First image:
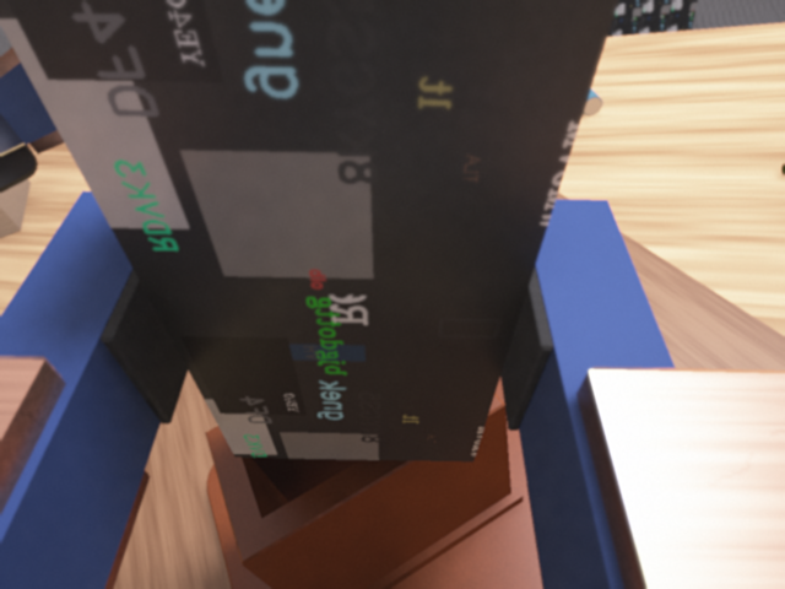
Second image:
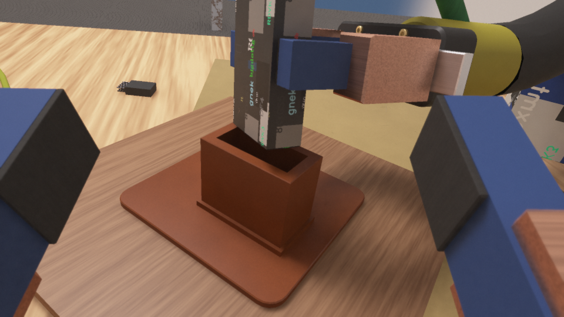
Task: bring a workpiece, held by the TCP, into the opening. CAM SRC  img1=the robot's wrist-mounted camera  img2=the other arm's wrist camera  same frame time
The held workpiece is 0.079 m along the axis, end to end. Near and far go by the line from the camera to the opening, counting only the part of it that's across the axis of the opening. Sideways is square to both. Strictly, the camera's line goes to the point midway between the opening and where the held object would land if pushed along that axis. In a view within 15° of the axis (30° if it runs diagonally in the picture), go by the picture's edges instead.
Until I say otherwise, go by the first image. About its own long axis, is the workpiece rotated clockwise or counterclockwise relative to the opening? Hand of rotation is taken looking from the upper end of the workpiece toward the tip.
clockwise
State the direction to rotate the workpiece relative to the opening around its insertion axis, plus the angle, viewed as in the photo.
counterclockwise, 29.2°
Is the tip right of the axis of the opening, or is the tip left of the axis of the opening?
right
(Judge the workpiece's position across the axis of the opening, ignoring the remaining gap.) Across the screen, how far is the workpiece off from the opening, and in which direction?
1.9 mm to the right
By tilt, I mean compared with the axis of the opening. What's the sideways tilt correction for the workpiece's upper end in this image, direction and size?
Left, 8.9°
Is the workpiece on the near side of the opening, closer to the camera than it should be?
Yes
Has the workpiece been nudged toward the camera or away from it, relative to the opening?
Toward it
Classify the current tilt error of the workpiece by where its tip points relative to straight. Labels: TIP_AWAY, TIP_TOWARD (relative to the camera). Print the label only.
TIP_AWAY
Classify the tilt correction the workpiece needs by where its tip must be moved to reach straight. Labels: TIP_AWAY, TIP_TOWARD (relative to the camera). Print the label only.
TIP_TOWARD
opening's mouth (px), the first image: [348, 418]
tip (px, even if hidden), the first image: [357, 416]
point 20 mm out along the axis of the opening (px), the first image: [319, 359]
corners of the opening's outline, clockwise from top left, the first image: [235, 438], [417, 337], [465, 398], [261, 518]
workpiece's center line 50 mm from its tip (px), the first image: [339, 215]
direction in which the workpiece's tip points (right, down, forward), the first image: [-0.01, 0.65, 0.76]
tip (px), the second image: [264, 134]
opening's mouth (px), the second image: [261, 146]
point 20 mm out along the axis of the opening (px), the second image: [265, 111]
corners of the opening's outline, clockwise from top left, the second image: [216, 137], [240, 125], [308, 156], [287, 172]
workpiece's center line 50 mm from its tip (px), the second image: [270, 30]
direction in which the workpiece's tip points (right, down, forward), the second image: [-0.07, 0.93, 0.37]
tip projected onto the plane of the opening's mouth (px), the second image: [263, 142]
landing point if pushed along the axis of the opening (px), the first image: [363, 428]
